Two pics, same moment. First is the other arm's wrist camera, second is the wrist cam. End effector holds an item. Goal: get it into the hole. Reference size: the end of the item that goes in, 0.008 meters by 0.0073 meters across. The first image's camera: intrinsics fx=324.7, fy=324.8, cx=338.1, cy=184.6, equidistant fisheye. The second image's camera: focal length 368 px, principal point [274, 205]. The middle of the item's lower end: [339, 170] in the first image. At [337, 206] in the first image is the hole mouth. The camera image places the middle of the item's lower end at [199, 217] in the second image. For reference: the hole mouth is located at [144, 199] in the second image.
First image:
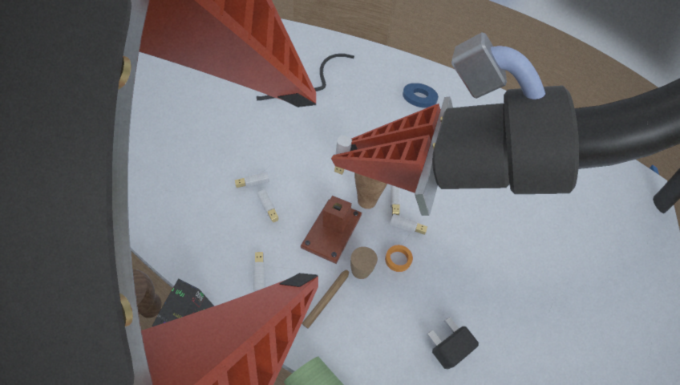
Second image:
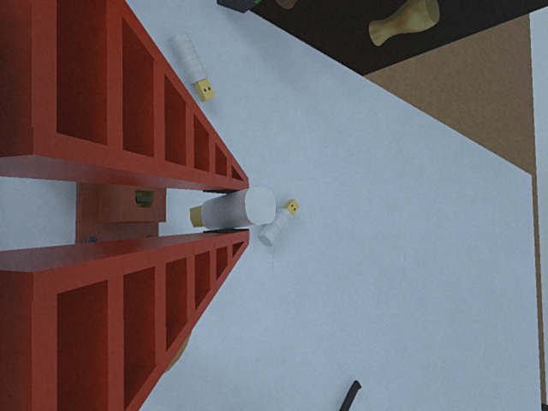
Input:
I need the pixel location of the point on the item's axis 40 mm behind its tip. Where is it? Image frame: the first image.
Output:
[344, 141]
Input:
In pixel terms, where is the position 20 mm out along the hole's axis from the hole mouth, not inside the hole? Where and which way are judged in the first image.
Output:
[338, 194]
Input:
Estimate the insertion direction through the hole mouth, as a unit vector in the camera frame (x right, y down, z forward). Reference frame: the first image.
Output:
[-0.05, 0.63, 0.78]
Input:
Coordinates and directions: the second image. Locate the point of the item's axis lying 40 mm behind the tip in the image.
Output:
[260, 205]
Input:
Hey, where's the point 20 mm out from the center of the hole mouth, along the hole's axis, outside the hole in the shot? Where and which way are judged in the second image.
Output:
[164, 195]
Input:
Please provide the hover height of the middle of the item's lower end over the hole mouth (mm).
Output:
41 mm
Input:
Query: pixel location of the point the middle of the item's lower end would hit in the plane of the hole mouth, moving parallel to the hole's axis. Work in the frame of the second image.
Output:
[154, 220]
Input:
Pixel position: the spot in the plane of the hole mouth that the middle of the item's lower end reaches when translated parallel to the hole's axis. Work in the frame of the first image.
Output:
[337, 197]
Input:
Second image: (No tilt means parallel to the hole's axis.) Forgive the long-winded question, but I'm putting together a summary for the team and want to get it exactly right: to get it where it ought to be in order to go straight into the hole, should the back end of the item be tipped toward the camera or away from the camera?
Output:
Away
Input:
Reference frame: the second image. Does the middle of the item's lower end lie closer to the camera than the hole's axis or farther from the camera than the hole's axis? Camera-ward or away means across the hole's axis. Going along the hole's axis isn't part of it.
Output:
farther
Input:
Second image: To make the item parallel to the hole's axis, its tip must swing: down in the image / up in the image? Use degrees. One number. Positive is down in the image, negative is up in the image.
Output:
-4
